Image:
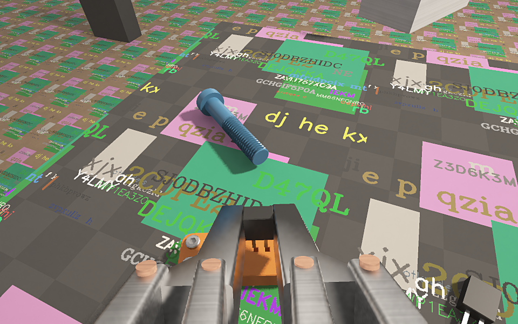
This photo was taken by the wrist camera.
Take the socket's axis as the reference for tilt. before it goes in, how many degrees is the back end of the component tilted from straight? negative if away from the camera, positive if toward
-3°

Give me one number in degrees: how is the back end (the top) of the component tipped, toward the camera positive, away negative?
-3°

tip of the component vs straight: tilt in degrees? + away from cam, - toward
-3°
